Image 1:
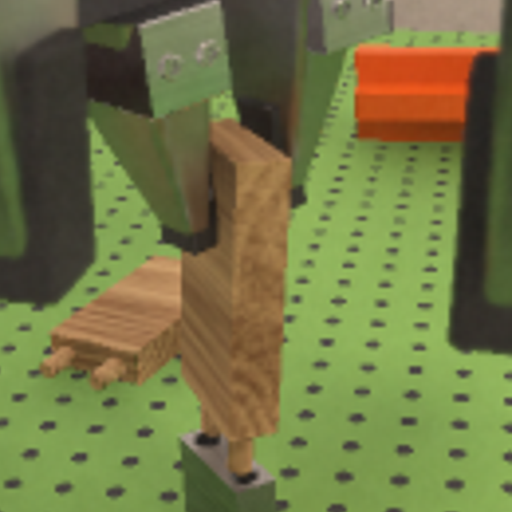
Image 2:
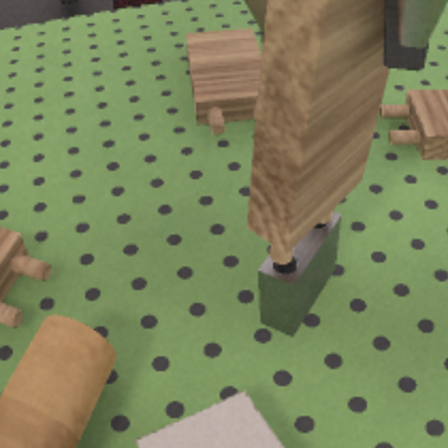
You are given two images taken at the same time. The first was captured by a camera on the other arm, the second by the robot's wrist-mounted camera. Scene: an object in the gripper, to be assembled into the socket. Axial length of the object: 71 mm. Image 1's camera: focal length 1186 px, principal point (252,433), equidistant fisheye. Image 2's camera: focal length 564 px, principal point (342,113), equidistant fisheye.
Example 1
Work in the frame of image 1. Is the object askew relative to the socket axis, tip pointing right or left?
Left

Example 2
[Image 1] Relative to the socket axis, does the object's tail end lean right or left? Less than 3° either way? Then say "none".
Right

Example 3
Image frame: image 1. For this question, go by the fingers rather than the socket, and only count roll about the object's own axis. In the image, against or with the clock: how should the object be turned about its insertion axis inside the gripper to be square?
against the clock

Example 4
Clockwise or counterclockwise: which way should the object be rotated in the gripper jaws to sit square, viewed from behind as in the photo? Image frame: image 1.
Counterclockwise

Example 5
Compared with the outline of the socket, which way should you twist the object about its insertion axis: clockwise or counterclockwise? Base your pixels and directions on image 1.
Twist it counterclockwise.

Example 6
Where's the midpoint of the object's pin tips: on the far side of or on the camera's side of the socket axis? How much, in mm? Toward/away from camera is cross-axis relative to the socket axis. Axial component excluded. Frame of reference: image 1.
0 mm

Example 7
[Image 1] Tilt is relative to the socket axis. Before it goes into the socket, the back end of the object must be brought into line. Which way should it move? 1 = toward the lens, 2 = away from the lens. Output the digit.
1
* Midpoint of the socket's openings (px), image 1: (225,457)
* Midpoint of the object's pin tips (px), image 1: (225,450)
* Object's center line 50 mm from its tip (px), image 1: (231,239)
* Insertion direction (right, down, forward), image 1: [0.05, 0.84, 0.54]
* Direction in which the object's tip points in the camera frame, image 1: [-0.03, 0.87, 0.50]
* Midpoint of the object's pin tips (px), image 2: (302,236)
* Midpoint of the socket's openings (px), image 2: (301,241)
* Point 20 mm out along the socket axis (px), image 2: (304,181)
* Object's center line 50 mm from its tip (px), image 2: (332,64)
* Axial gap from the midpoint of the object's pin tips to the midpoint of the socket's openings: 2 mm
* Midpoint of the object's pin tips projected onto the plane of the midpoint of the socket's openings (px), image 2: (301,241)
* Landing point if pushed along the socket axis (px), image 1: (226,457)
